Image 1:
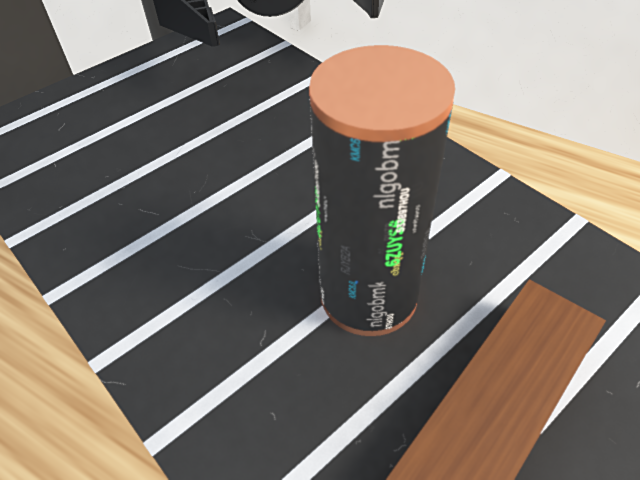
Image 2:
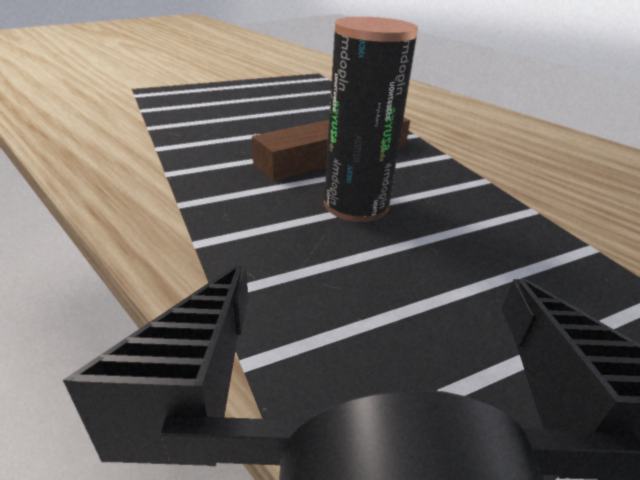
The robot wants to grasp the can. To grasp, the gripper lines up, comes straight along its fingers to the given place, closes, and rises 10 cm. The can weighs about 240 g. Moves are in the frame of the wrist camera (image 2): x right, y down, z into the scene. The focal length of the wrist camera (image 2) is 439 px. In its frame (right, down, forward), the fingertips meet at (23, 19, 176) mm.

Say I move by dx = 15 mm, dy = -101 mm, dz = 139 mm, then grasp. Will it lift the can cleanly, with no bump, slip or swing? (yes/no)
yes

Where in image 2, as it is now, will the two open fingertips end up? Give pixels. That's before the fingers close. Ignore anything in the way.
(300, 123) and (445, 130)

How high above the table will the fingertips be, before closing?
68 mm

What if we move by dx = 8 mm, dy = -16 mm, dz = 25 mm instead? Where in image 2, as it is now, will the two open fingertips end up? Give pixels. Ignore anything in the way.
(273, 242) and (500, 252)

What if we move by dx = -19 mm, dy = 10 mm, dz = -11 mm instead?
(193, 312) and (469, 324)

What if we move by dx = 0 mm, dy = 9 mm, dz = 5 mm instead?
(249, 303) and (500, 314)

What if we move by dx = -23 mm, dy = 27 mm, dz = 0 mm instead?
(188, 349) and (448, 360)

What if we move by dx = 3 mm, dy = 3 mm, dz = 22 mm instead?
(262, 284) and (493, 294)

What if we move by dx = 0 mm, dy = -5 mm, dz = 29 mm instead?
(257, 267) and (480, 276)

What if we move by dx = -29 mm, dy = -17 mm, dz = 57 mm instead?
(209, 240) and (405, 249)

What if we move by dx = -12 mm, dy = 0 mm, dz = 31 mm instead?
(232, 276) and (453, 286)
